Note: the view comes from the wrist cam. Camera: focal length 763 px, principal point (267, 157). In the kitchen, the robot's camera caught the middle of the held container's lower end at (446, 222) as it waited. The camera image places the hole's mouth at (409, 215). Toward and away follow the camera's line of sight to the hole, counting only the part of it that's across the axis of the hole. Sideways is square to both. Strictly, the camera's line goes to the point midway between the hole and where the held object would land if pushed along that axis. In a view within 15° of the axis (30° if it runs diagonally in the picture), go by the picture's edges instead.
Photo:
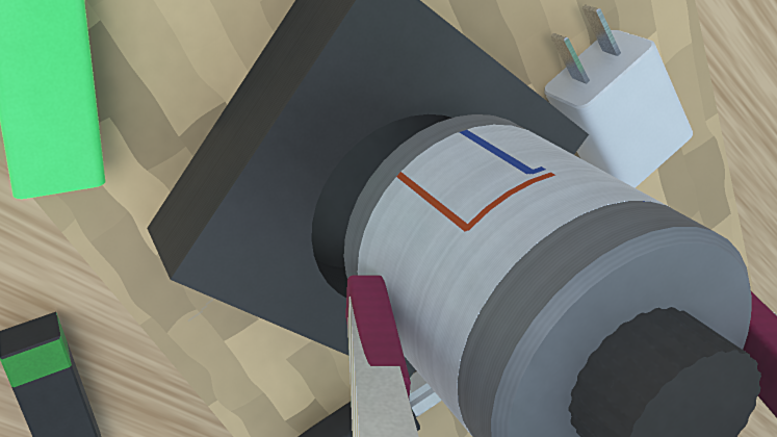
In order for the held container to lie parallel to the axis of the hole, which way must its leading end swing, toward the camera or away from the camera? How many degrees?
Away, 1°
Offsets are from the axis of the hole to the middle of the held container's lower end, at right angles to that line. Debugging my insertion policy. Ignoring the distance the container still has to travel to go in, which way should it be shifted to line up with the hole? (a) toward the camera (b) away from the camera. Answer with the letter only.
b
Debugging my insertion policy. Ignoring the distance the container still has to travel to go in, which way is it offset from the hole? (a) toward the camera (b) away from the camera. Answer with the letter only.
a
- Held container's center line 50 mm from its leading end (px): (600, 348)
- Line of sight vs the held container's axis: 45°
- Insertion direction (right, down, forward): [-0.34, -0.37, 0.86]
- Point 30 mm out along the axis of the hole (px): (472, 270)
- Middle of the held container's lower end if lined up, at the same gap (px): (459, 258)
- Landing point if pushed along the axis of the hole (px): (396, 182)
